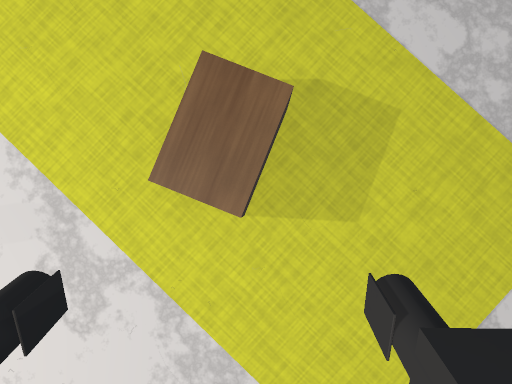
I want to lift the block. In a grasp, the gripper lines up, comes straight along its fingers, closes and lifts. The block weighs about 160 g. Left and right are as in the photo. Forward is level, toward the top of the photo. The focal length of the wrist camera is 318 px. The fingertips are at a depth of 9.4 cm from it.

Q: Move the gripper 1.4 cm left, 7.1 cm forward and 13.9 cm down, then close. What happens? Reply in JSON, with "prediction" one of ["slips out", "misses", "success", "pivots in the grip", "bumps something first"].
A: {"prediction": "success"}
